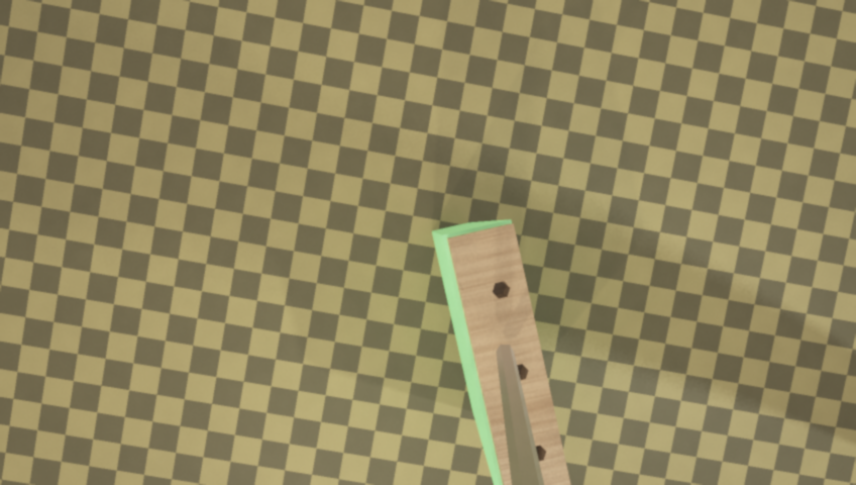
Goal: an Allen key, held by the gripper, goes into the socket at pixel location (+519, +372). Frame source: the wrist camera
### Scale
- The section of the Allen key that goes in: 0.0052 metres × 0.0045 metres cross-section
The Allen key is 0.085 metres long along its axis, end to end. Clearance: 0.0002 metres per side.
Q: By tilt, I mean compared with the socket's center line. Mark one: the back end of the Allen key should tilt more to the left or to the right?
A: right

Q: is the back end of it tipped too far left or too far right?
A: left

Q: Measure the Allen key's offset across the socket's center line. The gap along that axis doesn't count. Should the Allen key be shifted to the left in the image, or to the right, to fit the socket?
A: It should be shifted to the right.

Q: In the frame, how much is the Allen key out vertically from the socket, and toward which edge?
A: 7.8 mm, toward the top edge

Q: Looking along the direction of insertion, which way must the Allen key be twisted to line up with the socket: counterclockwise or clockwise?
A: counterclockwise

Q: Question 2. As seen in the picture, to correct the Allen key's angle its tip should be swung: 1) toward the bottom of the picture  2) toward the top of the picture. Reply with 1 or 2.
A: 1

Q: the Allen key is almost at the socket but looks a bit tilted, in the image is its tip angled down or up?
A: its tip is angled up.
